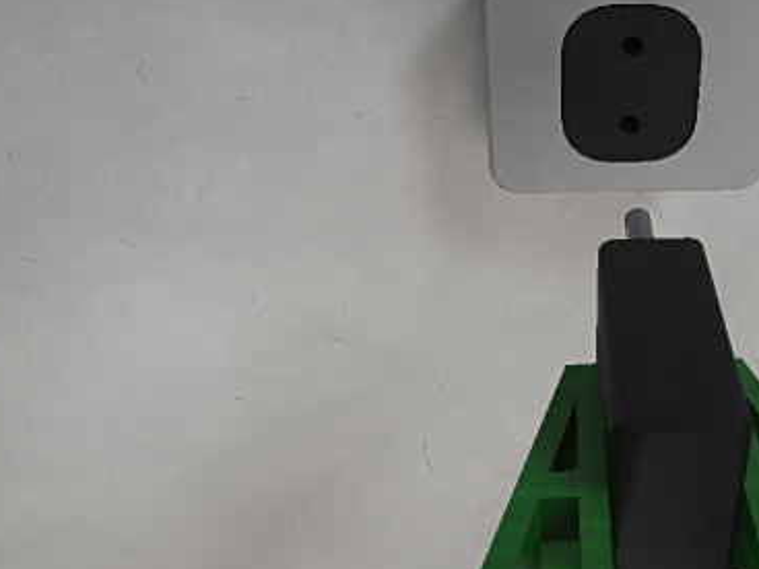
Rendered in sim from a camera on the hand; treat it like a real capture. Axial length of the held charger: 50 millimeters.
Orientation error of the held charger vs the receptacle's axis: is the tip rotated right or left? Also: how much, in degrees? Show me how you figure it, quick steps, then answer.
Tip at (634, 262)
50 mm back along its center line: (673, 541)
If it were straight, that would be at (674, 541)
The difference has a component of 1.4 px left
At about 8.88 px/mm, that's 1.4 / 8.88 = 0.2 mm
Its back end leans asin(0.2 / 50) = 0° that way
So: 0 degrees

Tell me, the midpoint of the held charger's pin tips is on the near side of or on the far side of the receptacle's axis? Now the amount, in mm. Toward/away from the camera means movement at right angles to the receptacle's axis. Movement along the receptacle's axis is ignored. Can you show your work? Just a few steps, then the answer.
Tip at (634, 262), receptacle at (631, 87)
Gap along the axis ≈ 44.4 mm
Pushed straight in, it lands at (617, 141)
Its miss has a component of 50.6 px to the far side
Scale that way ≈ 3.96 px/mm
Offset = 50.6 / 3.96 = 12.8 mm
So: 12.8 mm to the far side

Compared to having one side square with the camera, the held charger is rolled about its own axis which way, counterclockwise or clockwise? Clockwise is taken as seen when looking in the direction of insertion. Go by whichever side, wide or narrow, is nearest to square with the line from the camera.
clockwise
